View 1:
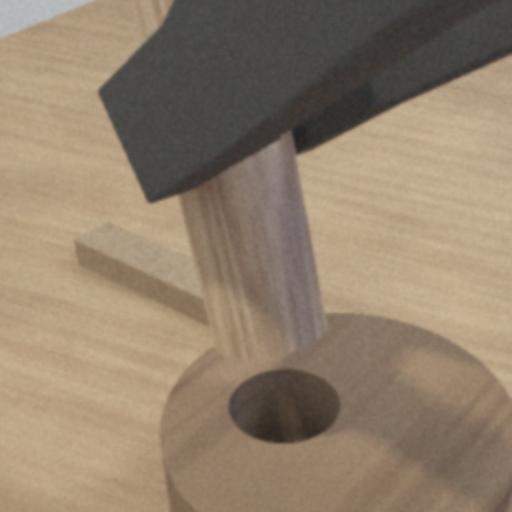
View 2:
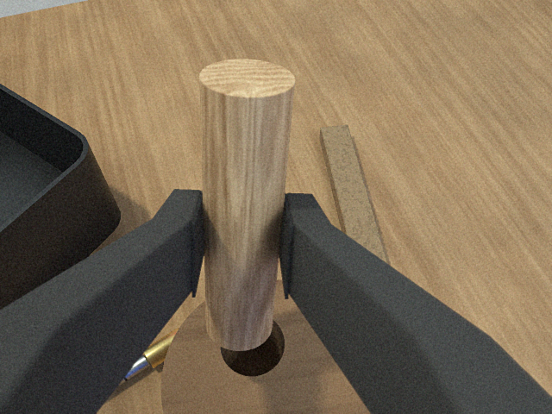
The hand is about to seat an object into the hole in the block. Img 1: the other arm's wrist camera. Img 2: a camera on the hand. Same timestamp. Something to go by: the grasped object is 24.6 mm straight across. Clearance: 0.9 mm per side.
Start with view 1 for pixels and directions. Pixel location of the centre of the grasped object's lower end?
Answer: (271, 335)
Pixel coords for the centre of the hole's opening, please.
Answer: (284, 404)
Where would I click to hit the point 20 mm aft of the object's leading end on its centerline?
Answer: (252, 246)
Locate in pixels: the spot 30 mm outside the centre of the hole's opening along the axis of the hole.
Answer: (283, 299)
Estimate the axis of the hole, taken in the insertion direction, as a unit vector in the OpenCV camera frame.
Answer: [-0.05, 0.78, 0.63]
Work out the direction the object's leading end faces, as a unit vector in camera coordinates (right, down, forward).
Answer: [0.16, 0.91, 0.39]
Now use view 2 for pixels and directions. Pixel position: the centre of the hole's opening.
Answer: (252, 343)
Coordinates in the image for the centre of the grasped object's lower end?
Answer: (239, 323)
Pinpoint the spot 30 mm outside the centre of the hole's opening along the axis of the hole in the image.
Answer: (248, 315)
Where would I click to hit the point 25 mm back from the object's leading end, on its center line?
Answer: (241, 275)
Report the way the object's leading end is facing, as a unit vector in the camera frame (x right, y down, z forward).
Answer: [-0.06, 0.80, 0.60]
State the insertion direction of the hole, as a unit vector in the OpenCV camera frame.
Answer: [0.00, 0.56, 0.83]
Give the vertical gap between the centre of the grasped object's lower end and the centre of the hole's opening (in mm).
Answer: 22.7
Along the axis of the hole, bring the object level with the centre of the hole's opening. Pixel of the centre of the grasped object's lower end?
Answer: (243, 344)
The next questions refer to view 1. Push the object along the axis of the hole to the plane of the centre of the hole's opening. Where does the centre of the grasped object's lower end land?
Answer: (273, 412)
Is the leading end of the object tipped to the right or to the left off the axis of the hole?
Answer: right
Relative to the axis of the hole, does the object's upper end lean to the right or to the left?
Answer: left
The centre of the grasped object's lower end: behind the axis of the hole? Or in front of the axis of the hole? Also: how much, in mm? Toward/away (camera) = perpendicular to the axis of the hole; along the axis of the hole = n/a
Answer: 2.8 mm in front
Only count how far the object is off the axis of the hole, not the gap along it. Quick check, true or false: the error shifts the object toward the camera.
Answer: True
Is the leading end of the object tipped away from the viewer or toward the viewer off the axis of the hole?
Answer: toward
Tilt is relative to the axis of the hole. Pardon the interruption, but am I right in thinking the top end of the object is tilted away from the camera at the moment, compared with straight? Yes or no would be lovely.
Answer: Yes
